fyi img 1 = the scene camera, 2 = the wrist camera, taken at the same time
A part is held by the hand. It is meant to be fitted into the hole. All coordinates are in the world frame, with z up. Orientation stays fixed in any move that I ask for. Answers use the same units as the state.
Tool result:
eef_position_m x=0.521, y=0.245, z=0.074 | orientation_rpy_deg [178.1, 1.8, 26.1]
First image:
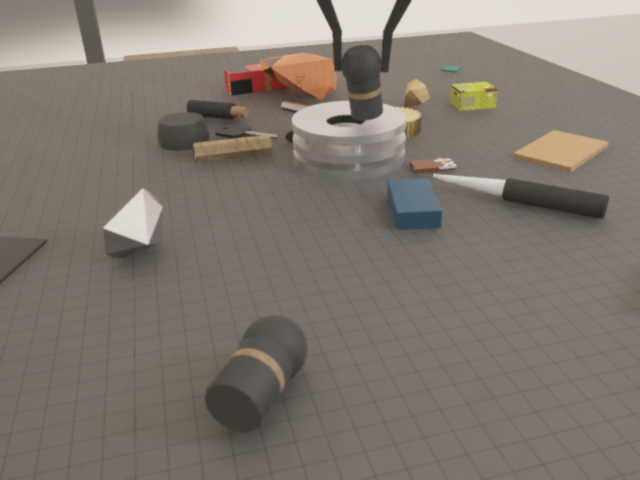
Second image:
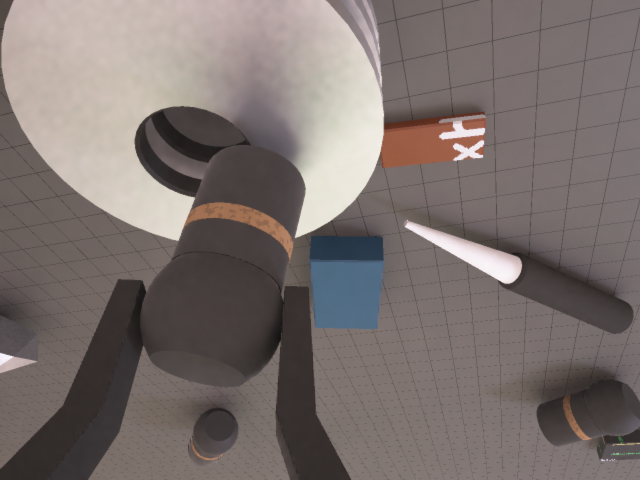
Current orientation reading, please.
[178.1, 1.8, 26.1]
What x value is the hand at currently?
0.521 m
